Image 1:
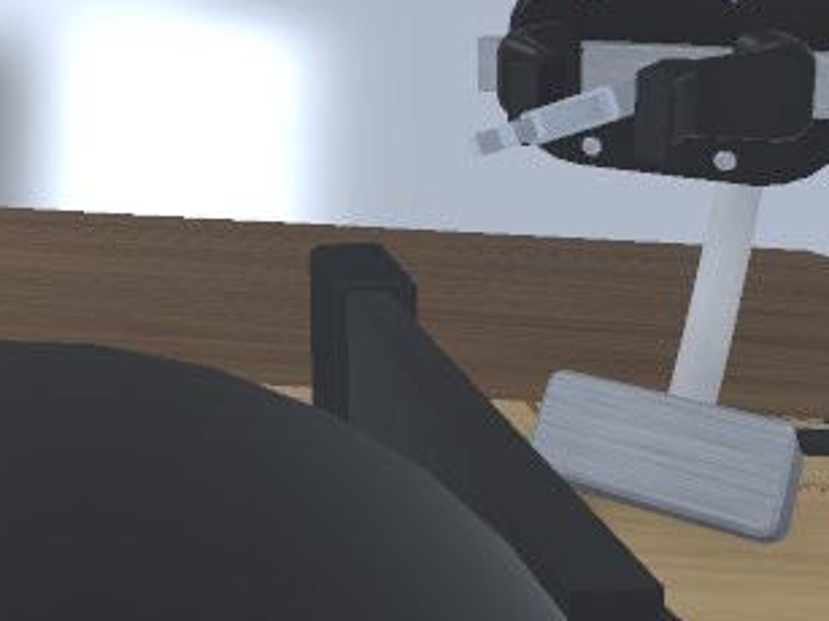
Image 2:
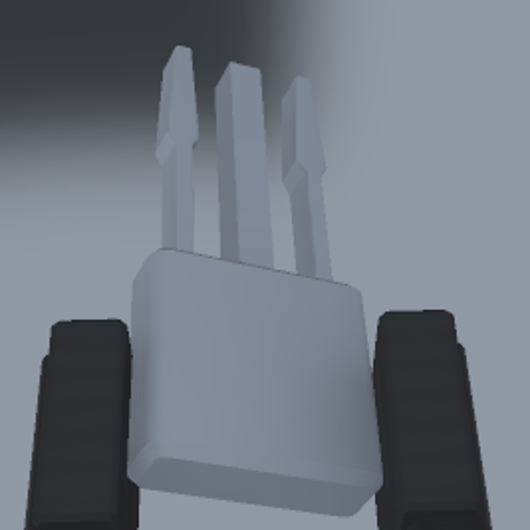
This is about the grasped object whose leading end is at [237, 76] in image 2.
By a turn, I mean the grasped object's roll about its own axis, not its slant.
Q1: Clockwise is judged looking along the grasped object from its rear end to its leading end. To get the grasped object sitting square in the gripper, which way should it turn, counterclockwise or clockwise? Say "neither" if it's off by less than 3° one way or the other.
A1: counterclockwise
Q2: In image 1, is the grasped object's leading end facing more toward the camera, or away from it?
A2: toward
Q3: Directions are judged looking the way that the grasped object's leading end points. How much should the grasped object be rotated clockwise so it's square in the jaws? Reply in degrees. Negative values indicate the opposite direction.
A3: -23
